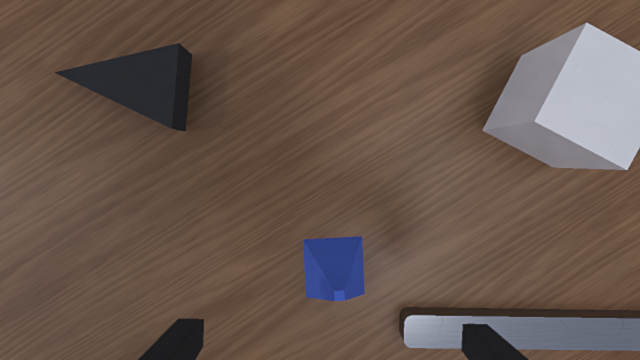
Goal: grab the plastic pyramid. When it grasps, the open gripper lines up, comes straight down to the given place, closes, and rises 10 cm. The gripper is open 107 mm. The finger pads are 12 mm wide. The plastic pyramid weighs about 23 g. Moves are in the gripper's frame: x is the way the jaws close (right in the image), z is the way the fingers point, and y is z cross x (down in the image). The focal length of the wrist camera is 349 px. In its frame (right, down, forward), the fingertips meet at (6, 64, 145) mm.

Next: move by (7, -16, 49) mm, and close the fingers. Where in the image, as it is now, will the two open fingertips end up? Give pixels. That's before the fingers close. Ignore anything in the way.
(245, 260) and (438, 264)

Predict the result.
It's held firmly, and lifts cleanly.

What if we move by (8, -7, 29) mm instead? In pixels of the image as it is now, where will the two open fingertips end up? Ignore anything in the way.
(237, 290) and (453, 294)

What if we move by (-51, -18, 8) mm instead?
(91, 280) and (339, 285)

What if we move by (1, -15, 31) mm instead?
(226, 272) and (439, 276)
